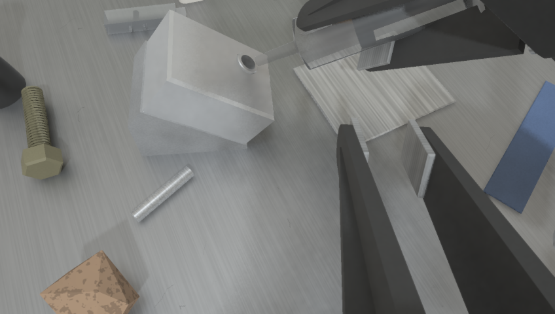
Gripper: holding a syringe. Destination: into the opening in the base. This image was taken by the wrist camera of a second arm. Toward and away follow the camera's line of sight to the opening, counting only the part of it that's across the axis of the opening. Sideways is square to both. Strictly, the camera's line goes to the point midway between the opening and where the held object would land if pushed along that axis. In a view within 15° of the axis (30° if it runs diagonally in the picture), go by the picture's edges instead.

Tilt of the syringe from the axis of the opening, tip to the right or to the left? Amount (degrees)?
23° left

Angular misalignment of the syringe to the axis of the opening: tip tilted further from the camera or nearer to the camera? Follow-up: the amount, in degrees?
16° nearer
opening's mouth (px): (248, 62)
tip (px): (256, 61)
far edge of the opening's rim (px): (251, 58)
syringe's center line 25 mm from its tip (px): (307, 42)
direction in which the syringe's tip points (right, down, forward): [-0.91, 0.26, 0.32]
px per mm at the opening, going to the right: 2.2
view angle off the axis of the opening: 54°
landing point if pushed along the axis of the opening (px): (252, 65)
